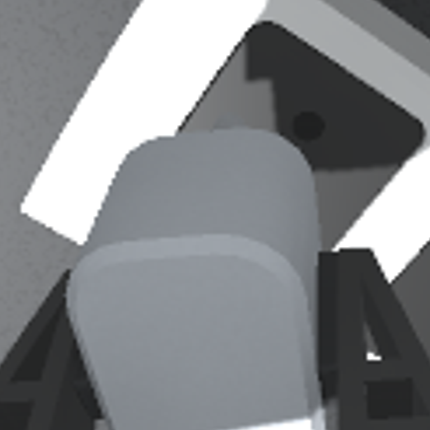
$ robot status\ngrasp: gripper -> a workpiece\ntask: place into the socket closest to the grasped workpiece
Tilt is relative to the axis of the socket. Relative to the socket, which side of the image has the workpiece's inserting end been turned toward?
Right

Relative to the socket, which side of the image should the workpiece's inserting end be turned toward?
Left

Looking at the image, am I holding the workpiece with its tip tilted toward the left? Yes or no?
No

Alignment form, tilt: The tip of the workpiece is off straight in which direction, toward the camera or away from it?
The tip is off straight by 2° toward the camera.

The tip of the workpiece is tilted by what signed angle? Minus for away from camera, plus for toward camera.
+2°

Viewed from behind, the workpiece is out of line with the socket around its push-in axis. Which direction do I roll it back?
Clockwise

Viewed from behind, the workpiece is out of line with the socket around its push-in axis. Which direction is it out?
Counterclockwise

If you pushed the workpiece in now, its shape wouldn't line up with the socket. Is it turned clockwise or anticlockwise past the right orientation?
It's turned anticlockwise past it.

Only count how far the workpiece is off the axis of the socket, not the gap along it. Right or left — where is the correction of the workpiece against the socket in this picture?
Right

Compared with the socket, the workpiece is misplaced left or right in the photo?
Left

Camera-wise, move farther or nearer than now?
Farther

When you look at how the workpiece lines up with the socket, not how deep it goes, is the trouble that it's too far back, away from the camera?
No
